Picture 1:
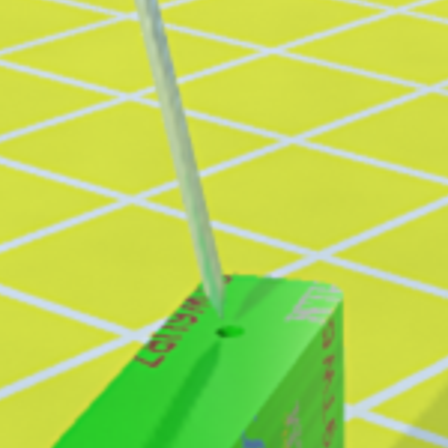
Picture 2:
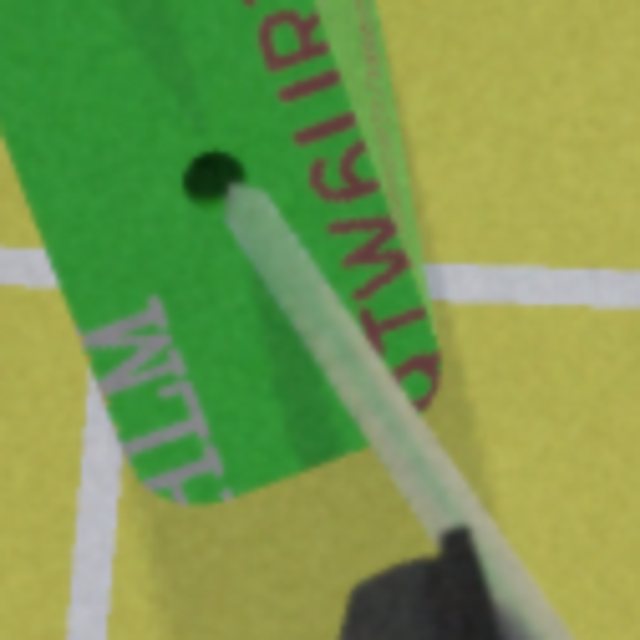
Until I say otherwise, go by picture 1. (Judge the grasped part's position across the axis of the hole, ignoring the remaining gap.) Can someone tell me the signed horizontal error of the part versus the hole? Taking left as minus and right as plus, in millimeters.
-0.7 mm
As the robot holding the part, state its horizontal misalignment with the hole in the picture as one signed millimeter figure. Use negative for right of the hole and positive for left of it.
+0.7 mm
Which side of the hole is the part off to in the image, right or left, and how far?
Left, 0.7 mm
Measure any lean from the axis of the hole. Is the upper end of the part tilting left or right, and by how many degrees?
Left, 11 degrees
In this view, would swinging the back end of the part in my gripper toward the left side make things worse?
Yes
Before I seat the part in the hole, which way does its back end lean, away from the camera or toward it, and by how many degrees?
Away from the camera, by 5 degrees.
